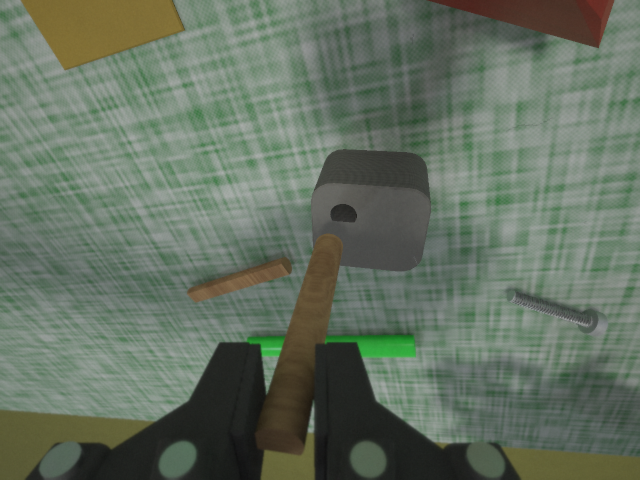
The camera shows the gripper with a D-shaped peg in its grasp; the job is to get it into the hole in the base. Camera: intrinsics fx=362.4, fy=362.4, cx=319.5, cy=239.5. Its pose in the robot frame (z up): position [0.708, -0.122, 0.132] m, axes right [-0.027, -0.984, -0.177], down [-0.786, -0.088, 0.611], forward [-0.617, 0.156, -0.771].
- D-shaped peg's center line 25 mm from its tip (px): (316, 295)
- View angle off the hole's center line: 35 degrees
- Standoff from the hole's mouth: 14.2 mm
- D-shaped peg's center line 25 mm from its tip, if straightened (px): (314, 303)
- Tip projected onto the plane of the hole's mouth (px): (335, 220)
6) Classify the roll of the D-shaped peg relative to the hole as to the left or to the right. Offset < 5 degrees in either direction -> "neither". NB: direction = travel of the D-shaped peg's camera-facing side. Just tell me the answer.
neither
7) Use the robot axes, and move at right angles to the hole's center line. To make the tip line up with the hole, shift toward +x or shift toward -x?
+x
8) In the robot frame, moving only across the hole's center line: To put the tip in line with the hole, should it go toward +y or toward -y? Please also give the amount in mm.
2.8 mm -y
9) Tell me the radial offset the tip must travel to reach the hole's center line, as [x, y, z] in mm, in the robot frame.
[2.6, -2.8, 0.0]
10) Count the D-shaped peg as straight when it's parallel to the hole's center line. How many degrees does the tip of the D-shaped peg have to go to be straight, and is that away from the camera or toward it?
7°, toward the camera
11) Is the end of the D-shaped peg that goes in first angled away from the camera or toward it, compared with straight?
away
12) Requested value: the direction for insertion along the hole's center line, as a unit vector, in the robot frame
[0.00, 0.00, -1.00]
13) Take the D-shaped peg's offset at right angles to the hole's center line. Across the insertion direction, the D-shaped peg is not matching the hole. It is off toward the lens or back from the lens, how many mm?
Back from the lens, 3.0 mm.
